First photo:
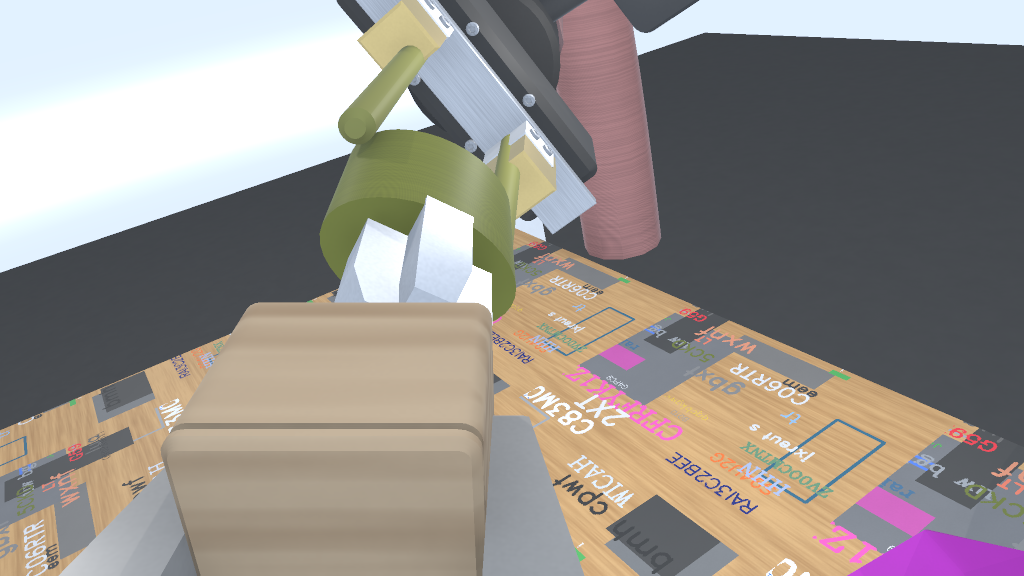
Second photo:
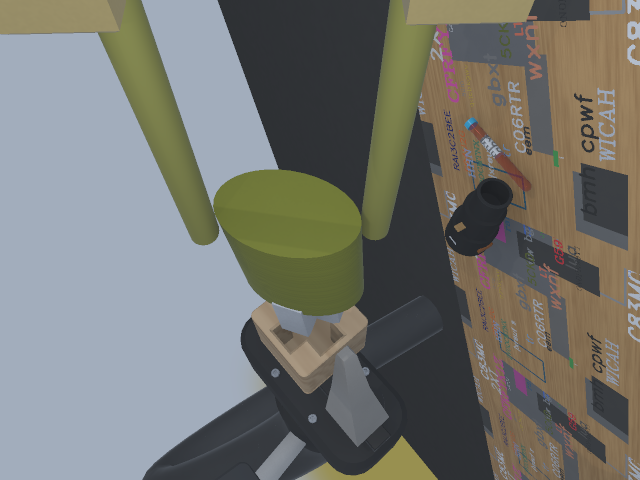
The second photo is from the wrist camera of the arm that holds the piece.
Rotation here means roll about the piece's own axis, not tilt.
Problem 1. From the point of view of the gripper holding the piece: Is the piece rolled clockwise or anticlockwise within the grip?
clockwise
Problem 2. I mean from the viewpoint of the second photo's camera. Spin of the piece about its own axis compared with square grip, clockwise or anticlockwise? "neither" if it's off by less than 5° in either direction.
clockwise
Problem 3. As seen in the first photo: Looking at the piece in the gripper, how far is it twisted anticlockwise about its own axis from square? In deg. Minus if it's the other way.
23
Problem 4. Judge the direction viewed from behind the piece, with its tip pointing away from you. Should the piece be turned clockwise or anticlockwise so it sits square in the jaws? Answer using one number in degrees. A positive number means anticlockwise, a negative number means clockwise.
23
